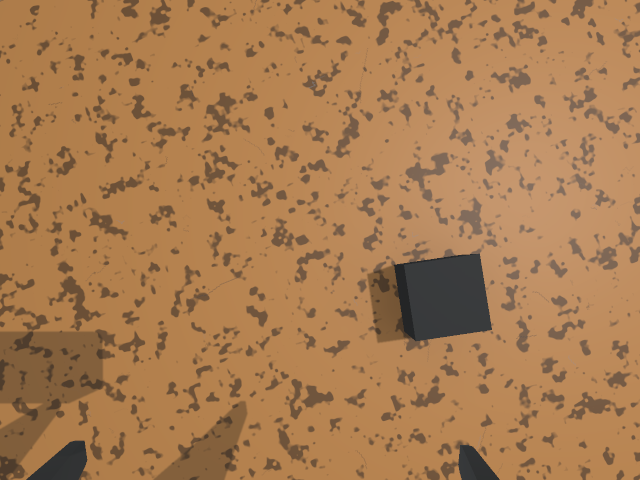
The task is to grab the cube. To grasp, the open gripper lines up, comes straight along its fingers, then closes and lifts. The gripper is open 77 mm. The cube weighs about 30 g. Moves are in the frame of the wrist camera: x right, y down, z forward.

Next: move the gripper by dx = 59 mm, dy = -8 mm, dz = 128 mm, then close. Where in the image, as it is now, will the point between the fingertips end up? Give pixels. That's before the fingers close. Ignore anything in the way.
(431, 320)

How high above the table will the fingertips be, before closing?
20 mm

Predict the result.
It's held firmly, and lifts cleanly.
